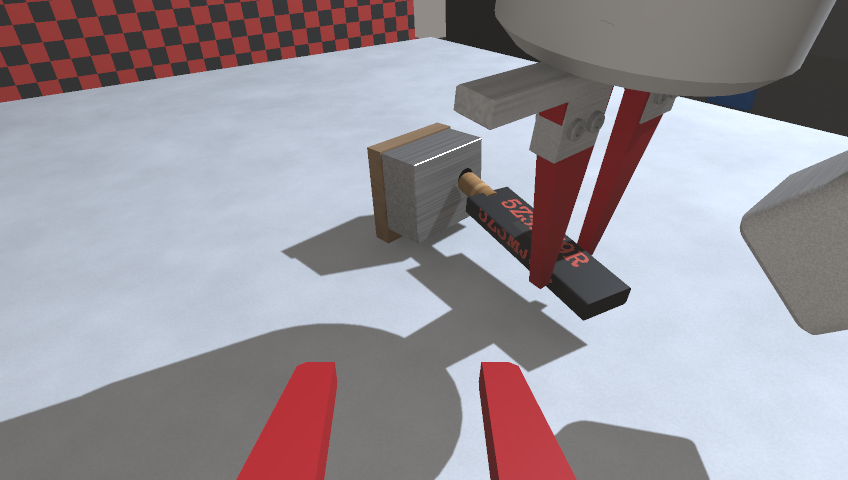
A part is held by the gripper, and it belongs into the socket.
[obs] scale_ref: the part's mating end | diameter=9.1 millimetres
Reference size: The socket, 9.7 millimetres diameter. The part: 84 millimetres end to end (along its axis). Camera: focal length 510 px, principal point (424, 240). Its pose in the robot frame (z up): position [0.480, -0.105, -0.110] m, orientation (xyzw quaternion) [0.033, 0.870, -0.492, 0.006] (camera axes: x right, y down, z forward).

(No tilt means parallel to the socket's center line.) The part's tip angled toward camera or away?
away

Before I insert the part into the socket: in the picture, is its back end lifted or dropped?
Dropped

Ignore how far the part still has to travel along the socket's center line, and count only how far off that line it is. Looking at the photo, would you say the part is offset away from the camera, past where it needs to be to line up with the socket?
No

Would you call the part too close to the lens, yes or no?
Yes

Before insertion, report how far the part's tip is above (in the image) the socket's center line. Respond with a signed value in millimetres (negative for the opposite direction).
-1

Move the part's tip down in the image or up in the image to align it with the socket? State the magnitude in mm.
Up, 1 mm

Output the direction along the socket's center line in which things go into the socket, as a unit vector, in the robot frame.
[0.65, -0.76, 0.00]
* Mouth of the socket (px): (465, 178)
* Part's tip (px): (466, 181)
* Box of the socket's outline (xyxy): [458, 168, 473, 189]
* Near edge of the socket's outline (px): (459, 176)
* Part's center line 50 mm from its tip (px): (539, 245)
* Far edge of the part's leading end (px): (473, 184)
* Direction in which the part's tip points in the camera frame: [-0.47, -0.54, 0.70]
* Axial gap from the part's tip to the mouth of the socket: 2 mm
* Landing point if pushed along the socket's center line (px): (463, 180)
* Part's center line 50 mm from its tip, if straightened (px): (568, 219)
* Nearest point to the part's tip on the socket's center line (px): (469, 180)
